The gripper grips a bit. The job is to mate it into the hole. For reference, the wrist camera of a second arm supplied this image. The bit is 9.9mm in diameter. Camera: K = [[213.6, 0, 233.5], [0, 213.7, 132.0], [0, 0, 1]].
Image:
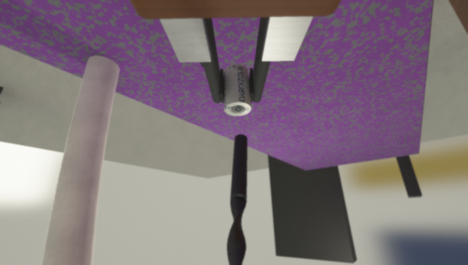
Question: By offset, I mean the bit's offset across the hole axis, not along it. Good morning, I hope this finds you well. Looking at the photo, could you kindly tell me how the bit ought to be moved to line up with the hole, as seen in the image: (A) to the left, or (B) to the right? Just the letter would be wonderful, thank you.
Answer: A
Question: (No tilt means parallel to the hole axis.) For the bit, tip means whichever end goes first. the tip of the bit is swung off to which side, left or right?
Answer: right
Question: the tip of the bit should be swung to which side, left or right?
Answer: left
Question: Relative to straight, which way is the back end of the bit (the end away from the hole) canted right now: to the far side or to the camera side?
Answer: Camera side
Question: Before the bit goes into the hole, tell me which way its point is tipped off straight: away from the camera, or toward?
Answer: Away
